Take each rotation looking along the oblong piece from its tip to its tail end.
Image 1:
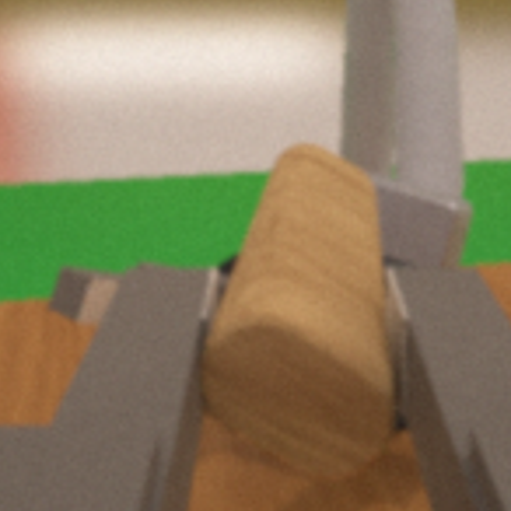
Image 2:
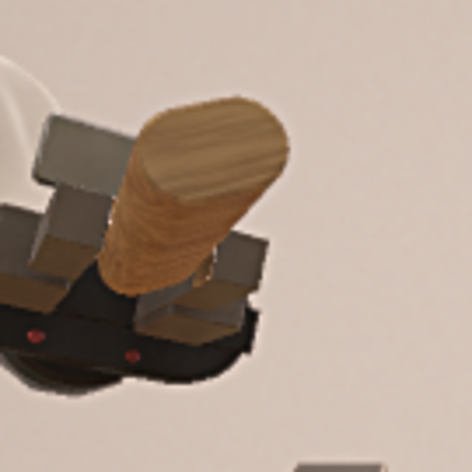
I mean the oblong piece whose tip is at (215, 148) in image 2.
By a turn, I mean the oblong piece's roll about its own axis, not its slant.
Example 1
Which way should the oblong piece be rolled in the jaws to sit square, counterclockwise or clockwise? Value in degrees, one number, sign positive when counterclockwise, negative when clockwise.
-31
